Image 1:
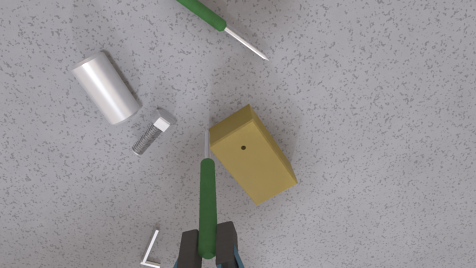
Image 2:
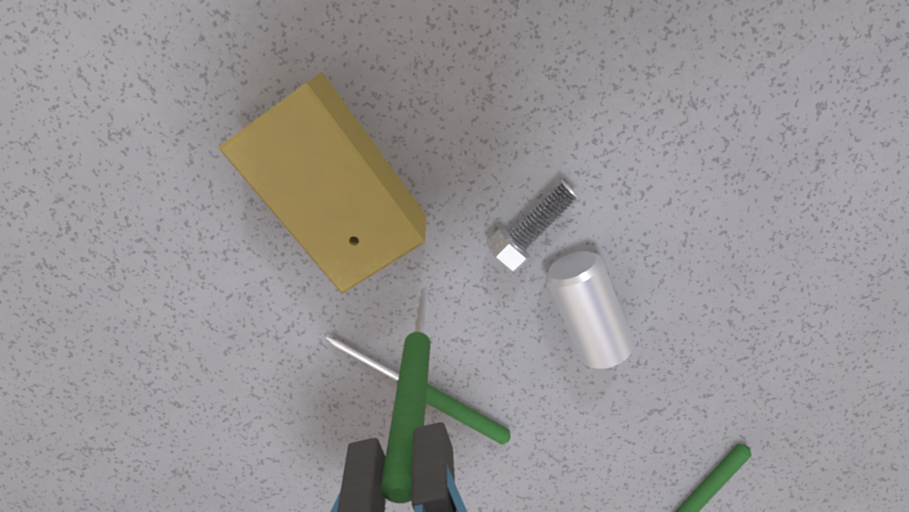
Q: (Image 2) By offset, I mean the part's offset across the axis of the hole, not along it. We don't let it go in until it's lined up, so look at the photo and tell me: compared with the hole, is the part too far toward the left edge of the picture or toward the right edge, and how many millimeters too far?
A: Toward the right edge, 27.4 mm

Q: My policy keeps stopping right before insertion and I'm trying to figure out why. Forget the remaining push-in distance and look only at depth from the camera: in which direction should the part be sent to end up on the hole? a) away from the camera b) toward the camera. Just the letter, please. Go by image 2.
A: b

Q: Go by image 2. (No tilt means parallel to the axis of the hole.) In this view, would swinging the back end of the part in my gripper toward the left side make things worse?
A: Yes

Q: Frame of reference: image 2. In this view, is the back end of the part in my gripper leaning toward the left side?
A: Yes

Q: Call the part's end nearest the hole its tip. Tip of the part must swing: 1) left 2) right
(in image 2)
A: 1

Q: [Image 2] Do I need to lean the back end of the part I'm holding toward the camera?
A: No.

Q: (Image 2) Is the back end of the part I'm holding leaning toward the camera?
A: Yes.

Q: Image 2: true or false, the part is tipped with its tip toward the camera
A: false
